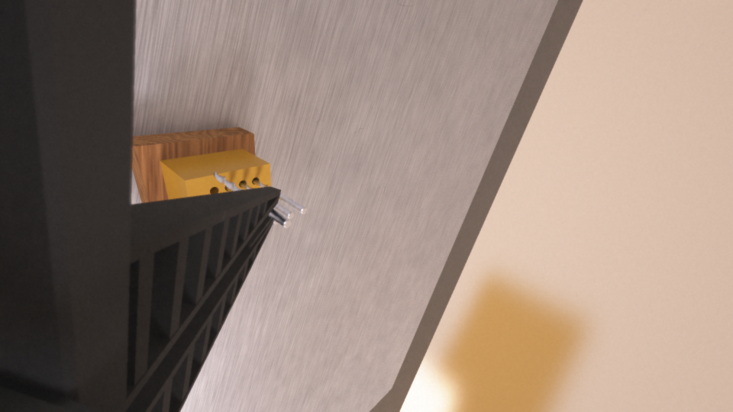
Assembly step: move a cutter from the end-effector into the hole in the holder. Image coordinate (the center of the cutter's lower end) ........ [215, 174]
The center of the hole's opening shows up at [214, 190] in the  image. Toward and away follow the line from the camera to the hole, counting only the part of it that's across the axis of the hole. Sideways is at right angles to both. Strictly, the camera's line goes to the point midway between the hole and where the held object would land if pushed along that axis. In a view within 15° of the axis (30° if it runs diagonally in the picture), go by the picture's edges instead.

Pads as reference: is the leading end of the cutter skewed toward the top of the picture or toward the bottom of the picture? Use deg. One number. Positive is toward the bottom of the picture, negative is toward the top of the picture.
+6
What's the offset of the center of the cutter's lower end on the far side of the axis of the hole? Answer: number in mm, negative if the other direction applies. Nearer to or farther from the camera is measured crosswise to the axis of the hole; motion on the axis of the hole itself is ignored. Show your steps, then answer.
Leading end at [215, 174], hole at [214, 190]
Gap along the axis ≈ 4.9 mm
Pushed straight in, it lands at [210, 171]
Its miss has a component of 16.1 px nearer to the camera
Scale that way ≈ 1.87 px/mm
Offset = 16.1 / 1.87 = 8.6 mm
Answer: -8.6
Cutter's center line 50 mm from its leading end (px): [274, 215]
